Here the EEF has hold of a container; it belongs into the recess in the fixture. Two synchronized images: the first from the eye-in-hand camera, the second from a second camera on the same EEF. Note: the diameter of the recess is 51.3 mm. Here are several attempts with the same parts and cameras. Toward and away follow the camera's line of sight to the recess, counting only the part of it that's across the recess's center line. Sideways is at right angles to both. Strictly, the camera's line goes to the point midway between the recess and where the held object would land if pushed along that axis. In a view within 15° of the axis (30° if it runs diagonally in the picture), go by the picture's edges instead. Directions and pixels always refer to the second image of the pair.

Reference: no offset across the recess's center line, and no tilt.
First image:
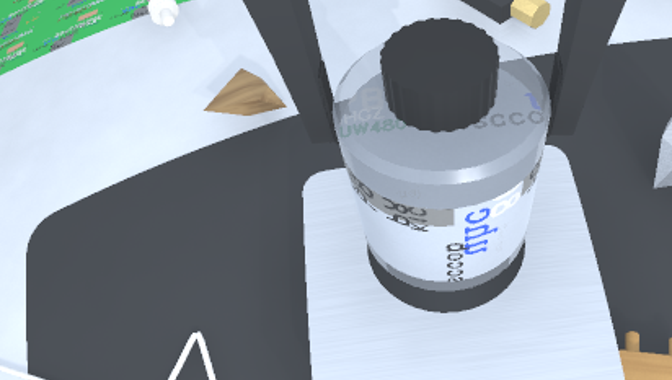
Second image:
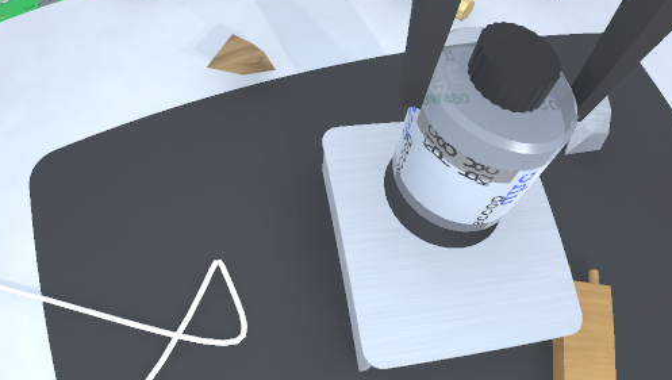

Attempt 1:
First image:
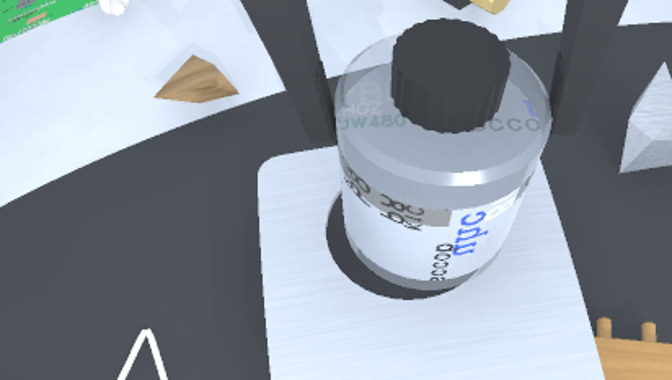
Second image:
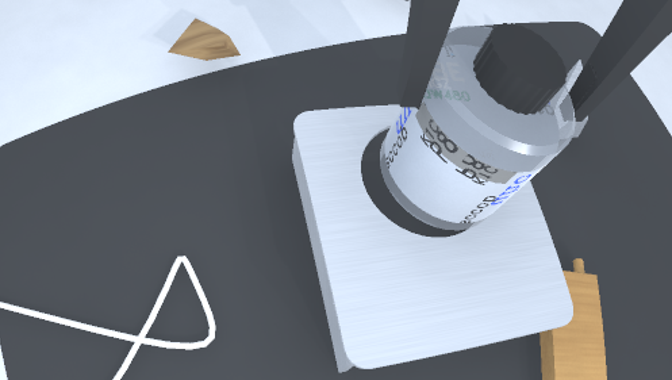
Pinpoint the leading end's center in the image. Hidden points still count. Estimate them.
(439, 173)
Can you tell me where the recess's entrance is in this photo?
(426, 175)
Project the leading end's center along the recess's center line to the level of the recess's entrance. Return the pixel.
(438, 175)
